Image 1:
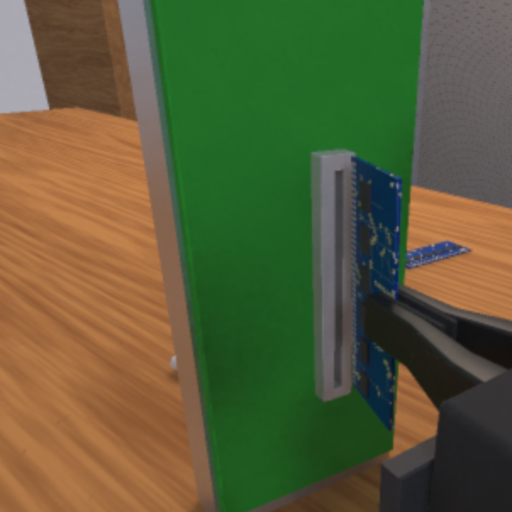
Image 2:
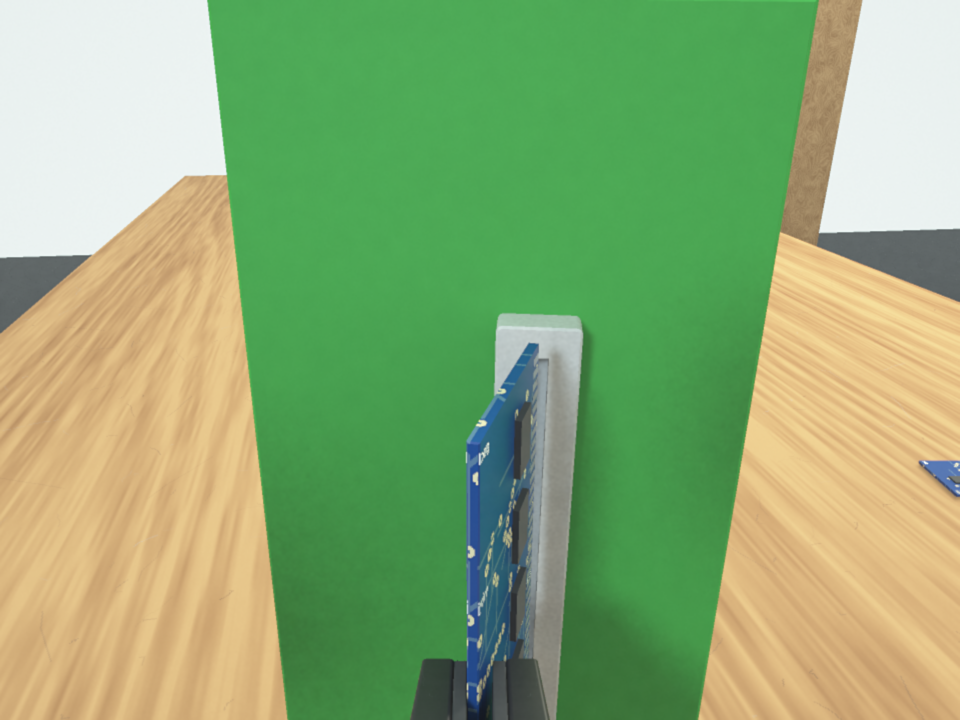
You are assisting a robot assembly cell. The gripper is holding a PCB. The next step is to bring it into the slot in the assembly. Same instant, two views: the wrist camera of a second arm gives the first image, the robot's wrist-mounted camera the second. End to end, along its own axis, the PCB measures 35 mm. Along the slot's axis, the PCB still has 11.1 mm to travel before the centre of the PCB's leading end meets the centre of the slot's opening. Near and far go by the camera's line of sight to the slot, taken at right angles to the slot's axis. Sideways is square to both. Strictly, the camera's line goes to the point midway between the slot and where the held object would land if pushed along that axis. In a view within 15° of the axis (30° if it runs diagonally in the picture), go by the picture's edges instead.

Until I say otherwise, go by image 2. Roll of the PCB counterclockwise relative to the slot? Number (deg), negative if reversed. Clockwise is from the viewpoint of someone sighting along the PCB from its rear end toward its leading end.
1

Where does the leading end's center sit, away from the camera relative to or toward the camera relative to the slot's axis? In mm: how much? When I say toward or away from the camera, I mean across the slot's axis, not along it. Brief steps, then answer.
Image 2: leading end at [526, 582], slot at [527, 576]
Image 1: leading end at [353, 281], slot at [338, 290]
Let g be the gap along the axis, d the offset away from image 2's camera, and s the offset to the right in image 2
s ≈ -0.2 mm
In image 2 it looks 0.9 mm out along the axis: 0.62 g + 0.79 d = 0.9
In image 1 it looks -5.6 mm across the axis (down is positive): 0.76 d - 0.65 s = -5.6
Solving: g = 11.1 mm, d = -7.5 mm
Answer: 7.5 mm toward

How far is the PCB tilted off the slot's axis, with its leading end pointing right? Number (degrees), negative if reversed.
11

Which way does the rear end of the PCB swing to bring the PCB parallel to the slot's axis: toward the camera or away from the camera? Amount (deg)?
2° away
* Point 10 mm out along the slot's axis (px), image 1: [352, 299]
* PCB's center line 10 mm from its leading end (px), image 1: [364, 291]
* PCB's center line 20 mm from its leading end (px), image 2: [498, 664]
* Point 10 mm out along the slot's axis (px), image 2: [527, 613]
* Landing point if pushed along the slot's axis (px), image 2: [527, 543]
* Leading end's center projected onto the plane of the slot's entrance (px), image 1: [337, 271]
